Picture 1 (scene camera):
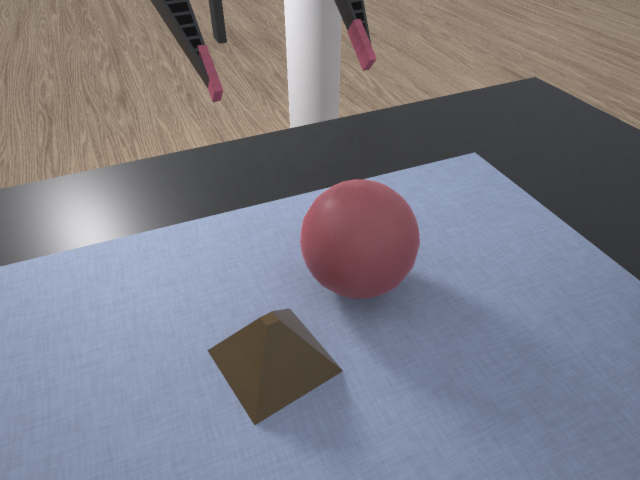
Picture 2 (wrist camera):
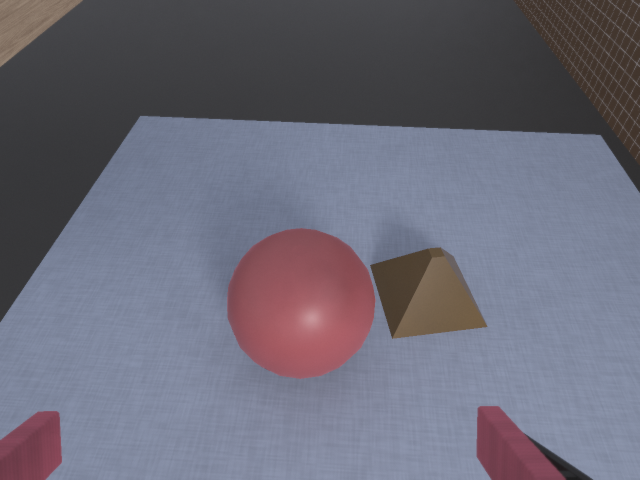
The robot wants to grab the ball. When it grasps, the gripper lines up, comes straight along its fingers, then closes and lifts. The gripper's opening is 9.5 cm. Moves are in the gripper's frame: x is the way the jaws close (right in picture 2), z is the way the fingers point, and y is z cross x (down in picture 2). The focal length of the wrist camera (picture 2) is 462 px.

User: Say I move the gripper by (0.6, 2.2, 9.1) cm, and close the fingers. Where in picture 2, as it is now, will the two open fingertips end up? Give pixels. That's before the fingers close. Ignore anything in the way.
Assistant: (192, 379) and (413, 376)

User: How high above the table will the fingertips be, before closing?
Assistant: 1.7 cm

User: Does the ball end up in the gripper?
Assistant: No.
